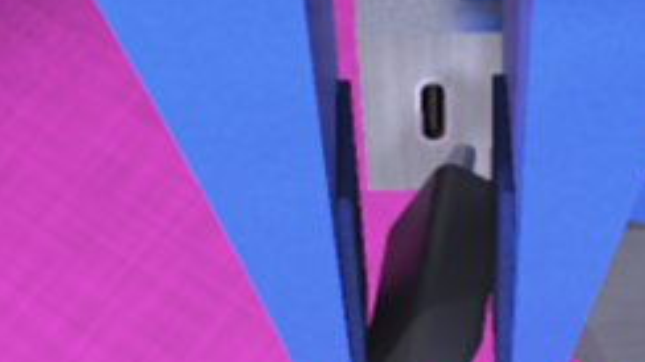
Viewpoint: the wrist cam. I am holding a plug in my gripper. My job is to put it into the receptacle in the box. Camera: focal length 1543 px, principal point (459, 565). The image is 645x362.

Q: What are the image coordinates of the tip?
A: (452, 166)

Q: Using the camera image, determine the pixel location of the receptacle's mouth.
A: (433, 111)

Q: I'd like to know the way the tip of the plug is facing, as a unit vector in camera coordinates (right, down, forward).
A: [0.12, -0.84, 0.53]

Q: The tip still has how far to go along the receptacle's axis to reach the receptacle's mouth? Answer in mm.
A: 12.3 mm

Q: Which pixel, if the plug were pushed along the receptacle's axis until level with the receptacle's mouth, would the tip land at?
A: (448, 91)

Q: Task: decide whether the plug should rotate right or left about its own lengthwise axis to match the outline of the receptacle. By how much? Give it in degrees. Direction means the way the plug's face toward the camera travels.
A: Left, 30°

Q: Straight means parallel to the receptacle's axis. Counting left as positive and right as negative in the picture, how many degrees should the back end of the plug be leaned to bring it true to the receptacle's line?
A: -9°

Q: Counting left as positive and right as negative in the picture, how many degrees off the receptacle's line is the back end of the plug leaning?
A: 9°

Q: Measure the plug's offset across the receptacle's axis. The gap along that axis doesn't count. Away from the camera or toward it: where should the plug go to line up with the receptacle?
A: Away from it

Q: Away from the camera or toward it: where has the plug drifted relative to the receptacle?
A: Toward it

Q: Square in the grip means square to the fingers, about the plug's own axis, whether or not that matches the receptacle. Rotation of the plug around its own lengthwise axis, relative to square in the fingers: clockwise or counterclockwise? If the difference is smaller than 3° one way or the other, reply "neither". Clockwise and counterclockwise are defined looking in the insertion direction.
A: Clockwise
